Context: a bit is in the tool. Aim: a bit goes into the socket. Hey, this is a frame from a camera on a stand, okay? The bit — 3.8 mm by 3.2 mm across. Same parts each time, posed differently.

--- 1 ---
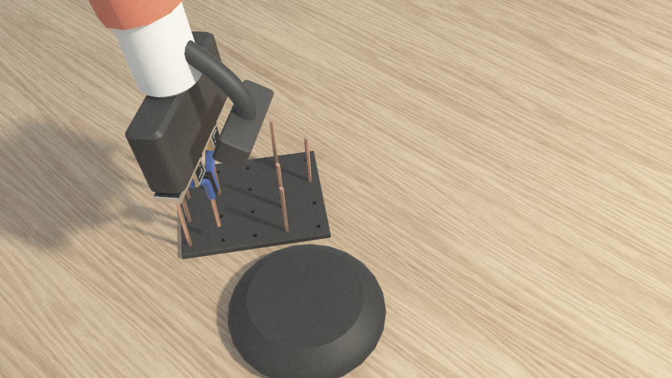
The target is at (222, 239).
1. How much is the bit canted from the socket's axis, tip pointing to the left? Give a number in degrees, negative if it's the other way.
0.0
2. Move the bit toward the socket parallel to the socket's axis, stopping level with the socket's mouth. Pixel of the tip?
(222, 239)

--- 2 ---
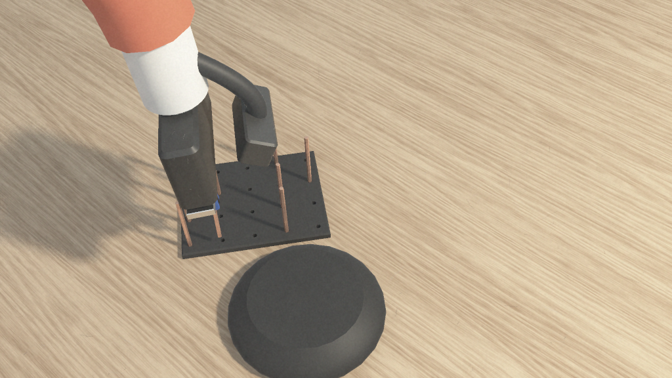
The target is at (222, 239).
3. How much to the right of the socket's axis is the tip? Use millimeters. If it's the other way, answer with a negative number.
-2
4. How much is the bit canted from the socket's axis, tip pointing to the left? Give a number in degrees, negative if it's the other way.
1.3
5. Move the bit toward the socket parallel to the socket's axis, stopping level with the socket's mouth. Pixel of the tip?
(221, 243)

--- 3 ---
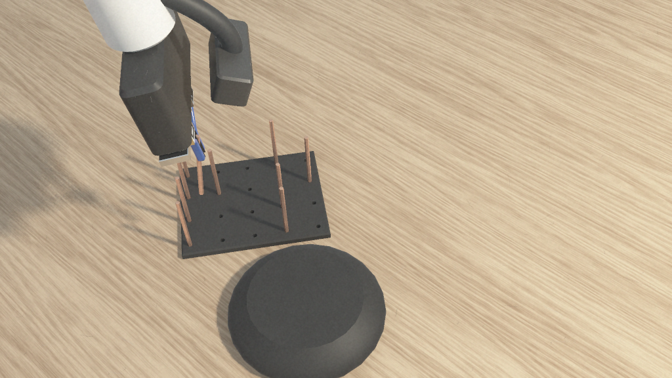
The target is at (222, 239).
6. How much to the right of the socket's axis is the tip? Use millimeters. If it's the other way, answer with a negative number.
-8
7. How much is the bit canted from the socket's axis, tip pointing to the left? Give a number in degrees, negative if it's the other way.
6.9
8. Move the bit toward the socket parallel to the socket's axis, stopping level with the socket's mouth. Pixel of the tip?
(214, 243)

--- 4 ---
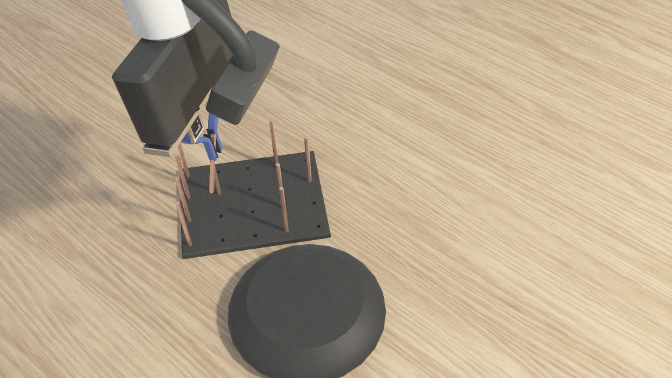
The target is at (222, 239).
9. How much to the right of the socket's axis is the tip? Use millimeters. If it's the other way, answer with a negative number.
1
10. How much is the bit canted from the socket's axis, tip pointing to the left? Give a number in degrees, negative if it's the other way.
10.5
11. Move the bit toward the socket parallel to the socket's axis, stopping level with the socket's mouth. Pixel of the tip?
(223, 240)

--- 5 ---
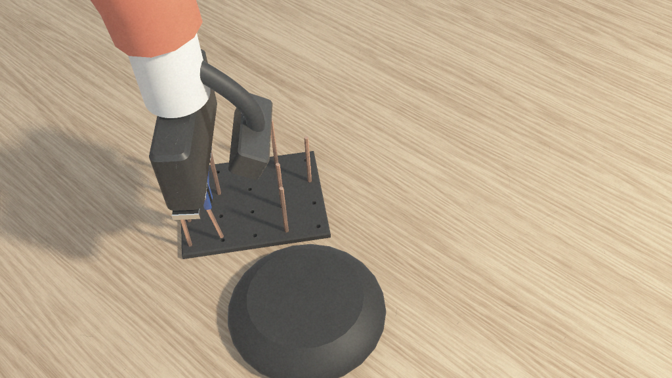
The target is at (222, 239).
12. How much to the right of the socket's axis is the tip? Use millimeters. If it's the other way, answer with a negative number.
0
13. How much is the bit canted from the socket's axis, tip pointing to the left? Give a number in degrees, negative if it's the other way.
-9.3
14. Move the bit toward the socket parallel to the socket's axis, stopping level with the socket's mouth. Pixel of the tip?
(222, 239)

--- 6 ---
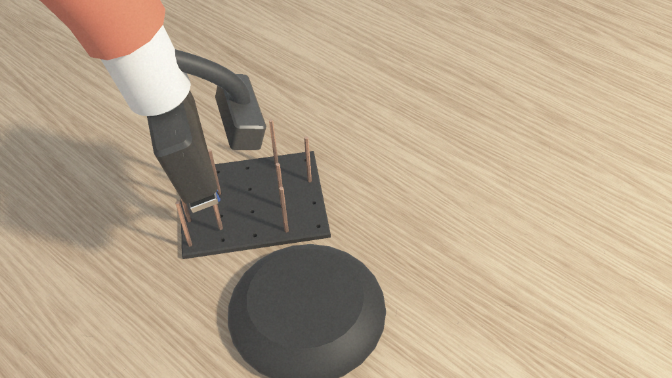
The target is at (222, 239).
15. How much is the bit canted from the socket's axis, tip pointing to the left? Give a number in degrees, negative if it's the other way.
0.0
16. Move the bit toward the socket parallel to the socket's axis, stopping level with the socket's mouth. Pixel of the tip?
(221, 231)

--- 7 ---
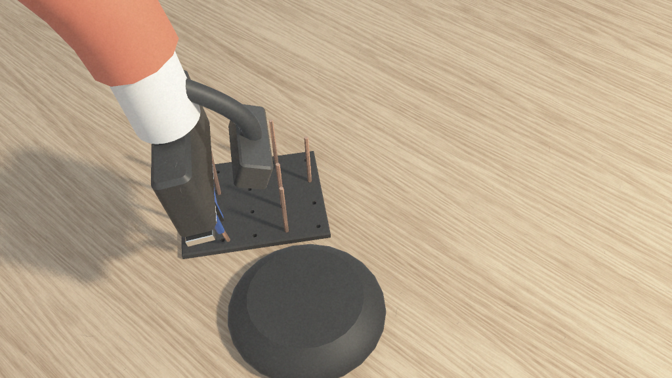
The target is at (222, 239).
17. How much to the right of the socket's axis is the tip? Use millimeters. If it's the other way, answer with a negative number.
5
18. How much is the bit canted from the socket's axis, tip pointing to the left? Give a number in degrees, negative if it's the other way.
-7.4
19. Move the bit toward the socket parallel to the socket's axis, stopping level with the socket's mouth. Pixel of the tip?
(229, 243)

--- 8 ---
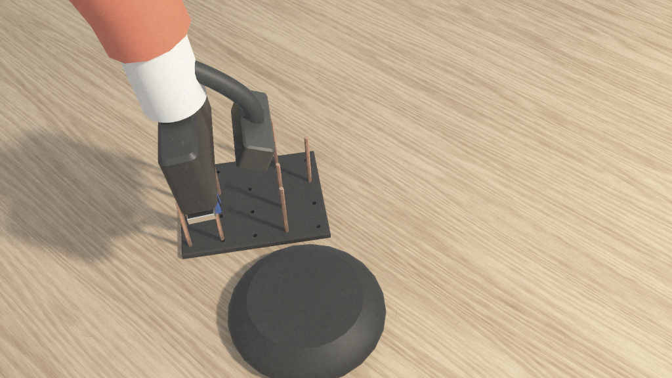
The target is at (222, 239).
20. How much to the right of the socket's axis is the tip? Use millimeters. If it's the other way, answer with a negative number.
0
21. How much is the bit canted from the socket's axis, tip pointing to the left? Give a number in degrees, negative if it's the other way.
0.0
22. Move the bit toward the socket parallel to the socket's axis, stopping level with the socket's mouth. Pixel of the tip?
(222, 239)
